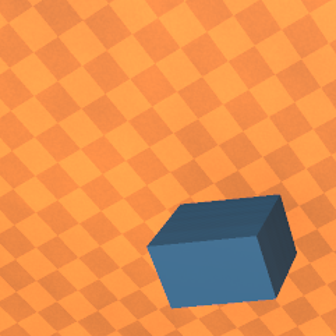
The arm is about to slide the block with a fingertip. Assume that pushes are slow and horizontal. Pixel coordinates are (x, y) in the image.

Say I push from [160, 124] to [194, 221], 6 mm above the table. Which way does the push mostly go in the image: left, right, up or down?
down

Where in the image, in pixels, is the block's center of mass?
[226, 250]

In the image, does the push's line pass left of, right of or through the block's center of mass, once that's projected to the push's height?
Left of it

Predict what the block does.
It slides, and turns counterclockwise by about 25° (seen from above).
